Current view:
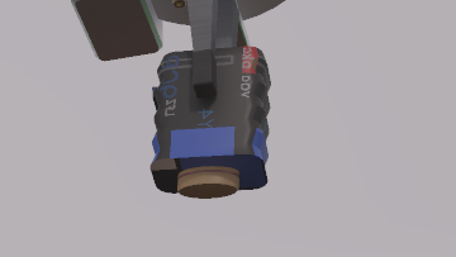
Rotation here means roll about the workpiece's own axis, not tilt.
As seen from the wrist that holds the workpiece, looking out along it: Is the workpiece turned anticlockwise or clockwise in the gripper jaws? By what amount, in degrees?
Anticlockwise, 4 degrees
